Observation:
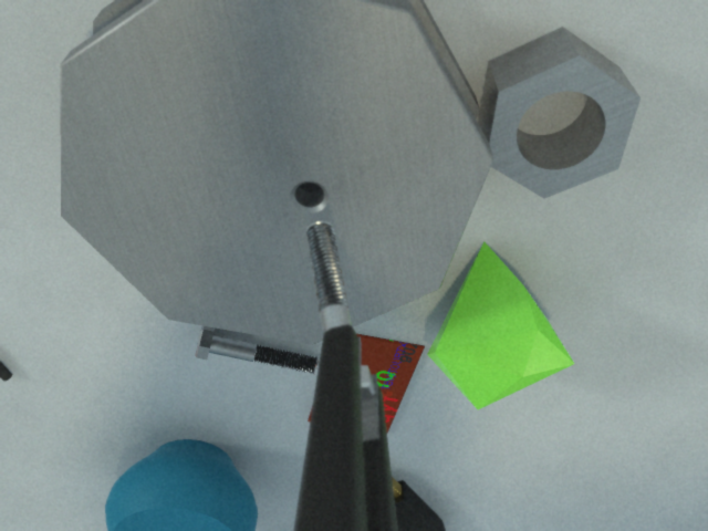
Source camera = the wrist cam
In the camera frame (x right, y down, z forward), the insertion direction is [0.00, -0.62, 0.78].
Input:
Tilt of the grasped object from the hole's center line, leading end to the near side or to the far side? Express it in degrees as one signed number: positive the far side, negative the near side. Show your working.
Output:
If it were straight, the grasped object would be seen about 36° from end-on
It's seen about 56° from end-on
Its back end leans 56 - 36 = 20° to the far side, so its leading end points to the near side
So: -20
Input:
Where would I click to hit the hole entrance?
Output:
[309, 197]
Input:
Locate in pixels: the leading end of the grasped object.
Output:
[319, 228]
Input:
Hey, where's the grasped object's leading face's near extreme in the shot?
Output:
[321, 220]
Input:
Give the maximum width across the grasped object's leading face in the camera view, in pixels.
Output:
27 px
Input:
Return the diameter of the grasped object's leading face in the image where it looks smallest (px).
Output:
15 px
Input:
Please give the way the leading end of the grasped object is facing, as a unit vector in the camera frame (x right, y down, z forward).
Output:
[-0.17, -0.84, 0.51]
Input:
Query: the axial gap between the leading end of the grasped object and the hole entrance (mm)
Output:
11.9 mm
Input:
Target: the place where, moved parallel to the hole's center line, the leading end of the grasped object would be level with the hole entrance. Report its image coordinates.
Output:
[321, 197]
